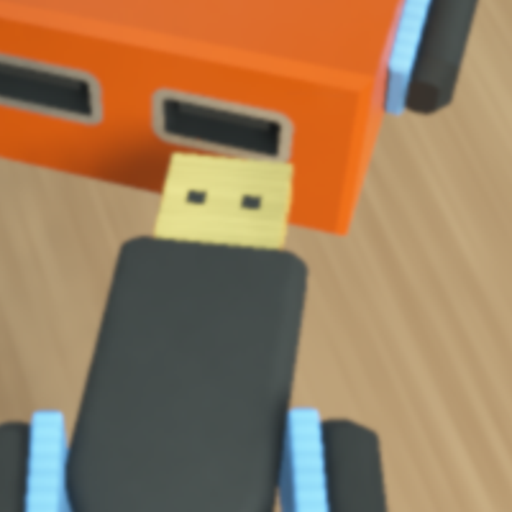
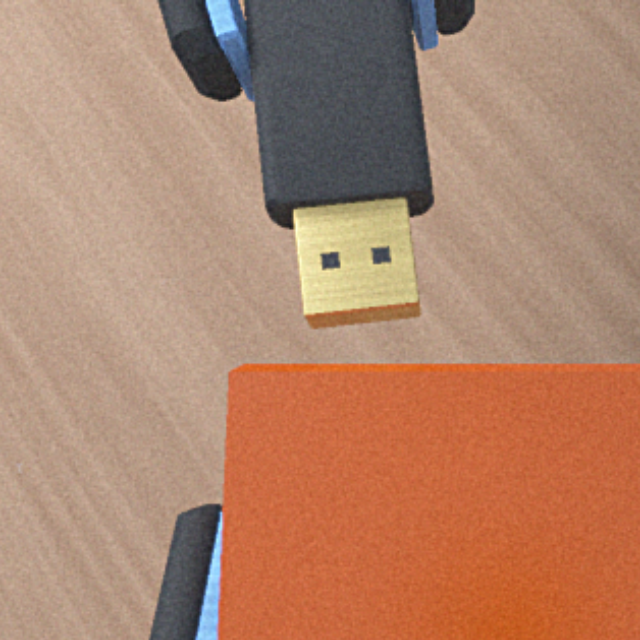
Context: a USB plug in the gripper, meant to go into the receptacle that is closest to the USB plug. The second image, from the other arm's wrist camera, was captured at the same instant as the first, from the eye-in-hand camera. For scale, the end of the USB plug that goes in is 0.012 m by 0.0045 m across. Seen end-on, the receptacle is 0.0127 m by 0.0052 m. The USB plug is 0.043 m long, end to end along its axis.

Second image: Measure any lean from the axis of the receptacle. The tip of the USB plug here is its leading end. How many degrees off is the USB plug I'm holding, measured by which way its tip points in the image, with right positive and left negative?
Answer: 7.6°

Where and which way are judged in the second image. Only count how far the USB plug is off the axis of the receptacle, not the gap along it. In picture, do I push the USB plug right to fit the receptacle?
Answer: Yes

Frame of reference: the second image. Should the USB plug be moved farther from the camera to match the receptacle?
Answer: Yes
